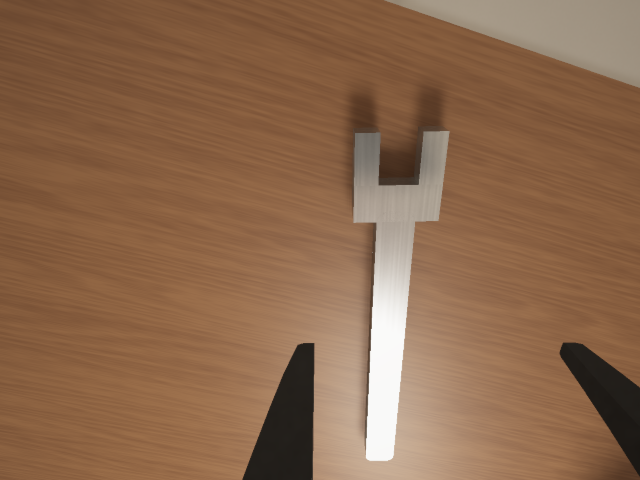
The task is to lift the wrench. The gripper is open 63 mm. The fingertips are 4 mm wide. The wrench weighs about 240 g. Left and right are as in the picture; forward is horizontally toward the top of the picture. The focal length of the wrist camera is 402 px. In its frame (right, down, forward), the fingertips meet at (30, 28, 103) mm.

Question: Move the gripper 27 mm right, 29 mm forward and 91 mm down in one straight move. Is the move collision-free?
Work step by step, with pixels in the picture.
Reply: Path of the gripper's tip: (437, 348) to (453, 146)
Height above the table: 78 mm to -13 mm
After 75 mm, a finger hits the wrench at (368, 184).
Answer: No

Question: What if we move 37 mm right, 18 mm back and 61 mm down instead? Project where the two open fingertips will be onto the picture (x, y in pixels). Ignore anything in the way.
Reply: (407, 277) and (561, 277)

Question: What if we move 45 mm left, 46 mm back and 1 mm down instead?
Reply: (169, 458) and (372, 458)

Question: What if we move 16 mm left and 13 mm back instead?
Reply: (255, 384) and (489, 384)

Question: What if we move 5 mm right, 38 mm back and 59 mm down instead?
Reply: (328, 321) and (475, 320)
